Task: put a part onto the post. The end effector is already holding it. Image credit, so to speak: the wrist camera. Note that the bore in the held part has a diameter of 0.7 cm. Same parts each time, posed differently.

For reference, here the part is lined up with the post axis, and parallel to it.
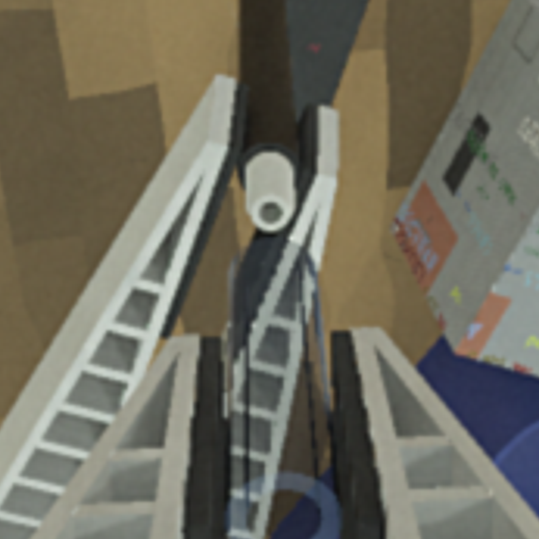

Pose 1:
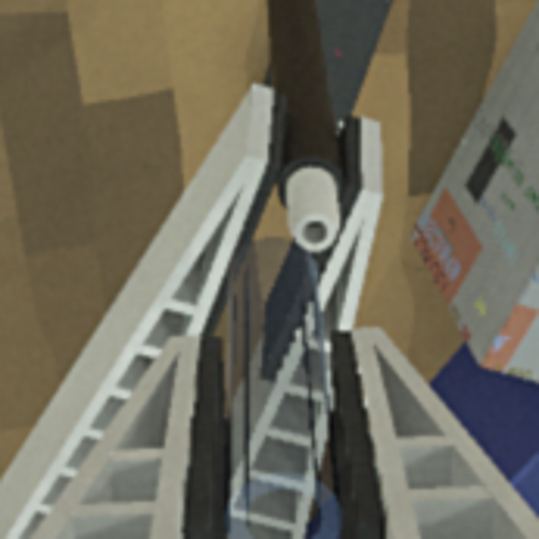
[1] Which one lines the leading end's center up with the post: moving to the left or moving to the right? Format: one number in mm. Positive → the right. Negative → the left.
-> +6
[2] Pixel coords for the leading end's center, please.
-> (273,274)

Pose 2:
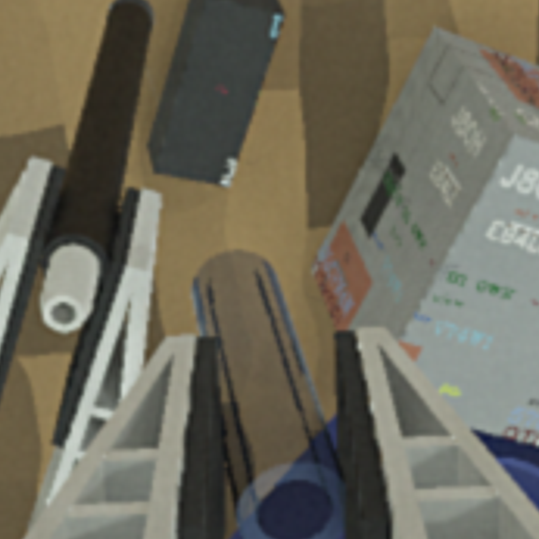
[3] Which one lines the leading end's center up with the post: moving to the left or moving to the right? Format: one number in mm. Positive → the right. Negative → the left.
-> -21
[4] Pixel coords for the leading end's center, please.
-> (235,288)

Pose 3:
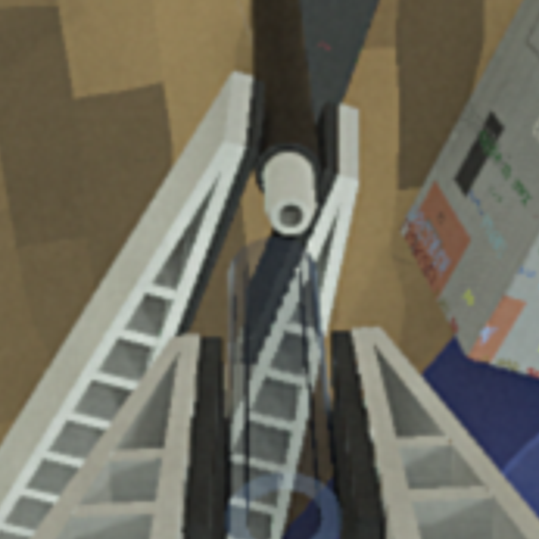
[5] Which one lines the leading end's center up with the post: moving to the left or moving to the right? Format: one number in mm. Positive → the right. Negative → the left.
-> +3
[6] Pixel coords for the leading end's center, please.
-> (273,274)

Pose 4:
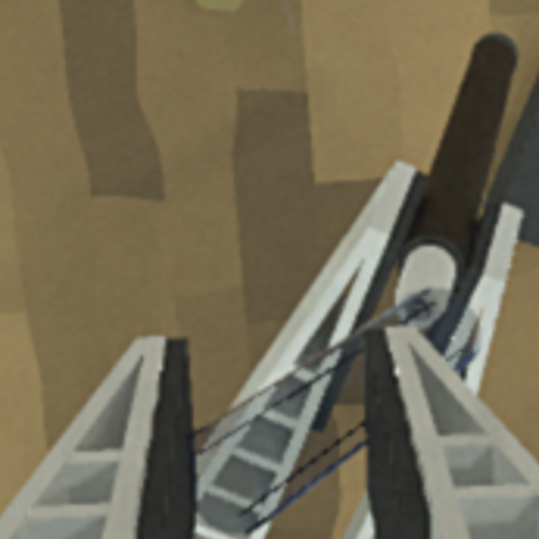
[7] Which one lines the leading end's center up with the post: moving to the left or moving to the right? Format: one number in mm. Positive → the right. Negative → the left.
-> -3
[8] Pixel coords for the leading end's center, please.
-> (441,329)

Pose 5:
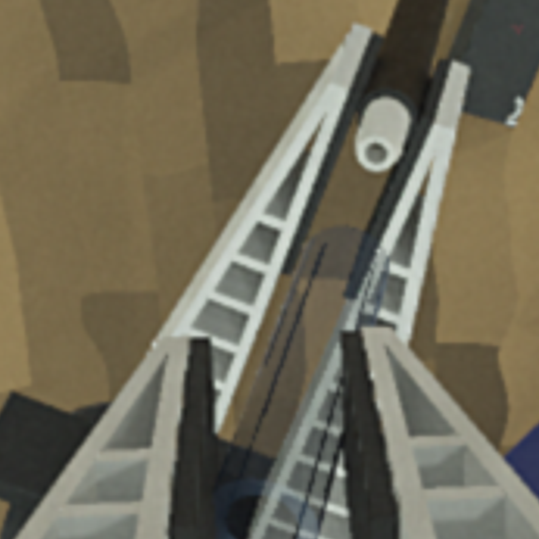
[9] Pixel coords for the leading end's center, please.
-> (346,263)

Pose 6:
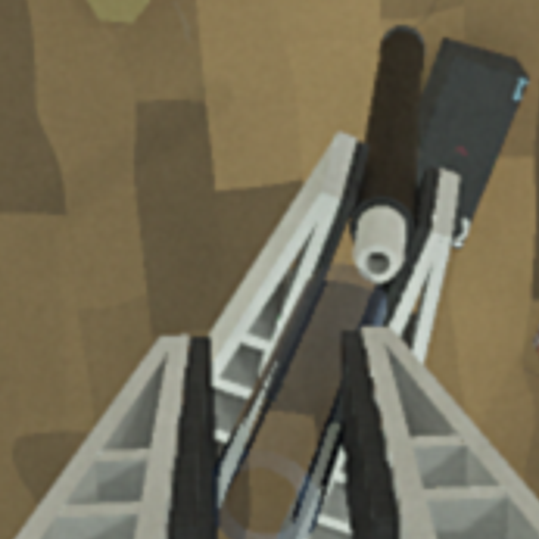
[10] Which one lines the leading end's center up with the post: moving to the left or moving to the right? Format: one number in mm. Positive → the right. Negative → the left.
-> +4
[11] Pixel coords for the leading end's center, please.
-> (343,303)

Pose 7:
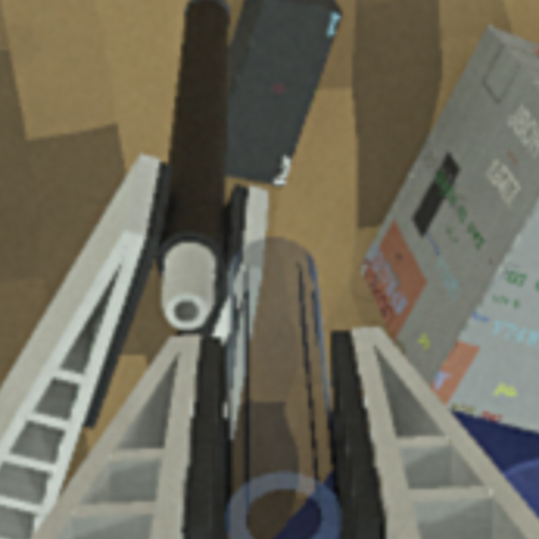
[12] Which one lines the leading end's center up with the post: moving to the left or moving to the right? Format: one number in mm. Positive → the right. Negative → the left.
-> -11
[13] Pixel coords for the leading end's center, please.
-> (273,274)
